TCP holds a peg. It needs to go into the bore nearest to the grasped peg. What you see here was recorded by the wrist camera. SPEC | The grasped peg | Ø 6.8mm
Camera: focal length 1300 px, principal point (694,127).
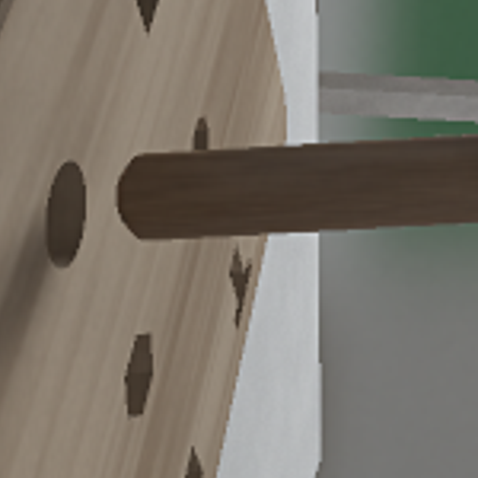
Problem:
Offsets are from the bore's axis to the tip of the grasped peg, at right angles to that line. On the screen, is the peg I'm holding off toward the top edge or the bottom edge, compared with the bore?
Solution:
top
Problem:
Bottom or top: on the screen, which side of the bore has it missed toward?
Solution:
top
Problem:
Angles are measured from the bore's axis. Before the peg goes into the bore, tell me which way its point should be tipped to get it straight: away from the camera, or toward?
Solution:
Toward
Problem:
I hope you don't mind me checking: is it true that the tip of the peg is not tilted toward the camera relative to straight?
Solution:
Yes
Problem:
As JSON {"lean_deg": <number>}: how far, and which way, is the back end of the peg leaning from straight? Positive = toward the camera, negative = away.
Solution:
{"lean_deg": 11}
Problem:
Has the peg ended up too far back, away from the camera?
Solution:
Yes
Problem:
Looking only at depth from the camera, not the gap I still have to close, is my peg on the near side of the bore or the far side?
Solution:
It's on the far side.
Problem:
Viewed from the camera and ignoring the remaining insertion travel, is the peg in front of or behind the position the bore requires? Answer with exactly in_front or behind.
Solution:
behind
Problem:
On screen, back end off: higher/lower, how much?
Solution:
Higher, 6°
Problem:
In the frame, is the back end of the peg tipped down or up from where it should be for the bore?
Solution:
up
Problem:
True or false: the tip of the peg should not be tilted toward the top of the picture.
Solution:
False
